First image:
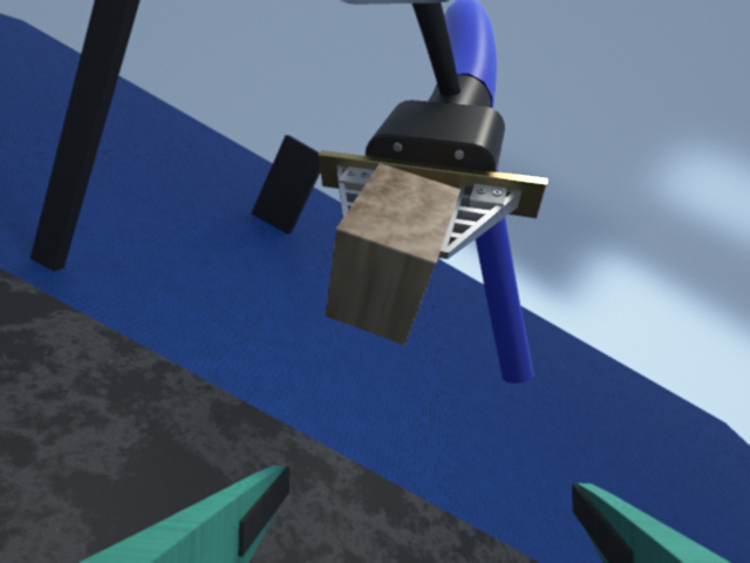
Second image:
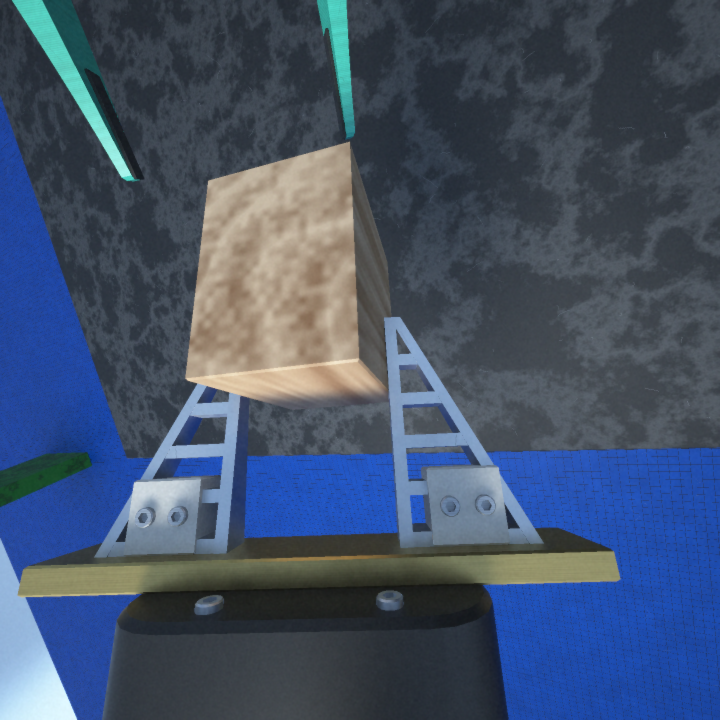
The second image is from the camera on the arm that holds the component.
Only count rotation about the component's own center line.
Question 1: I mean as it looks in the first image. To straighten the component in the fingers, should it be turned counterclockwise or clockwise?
Counterclockwise
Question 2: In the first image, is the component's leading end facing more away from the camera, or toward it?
Toward
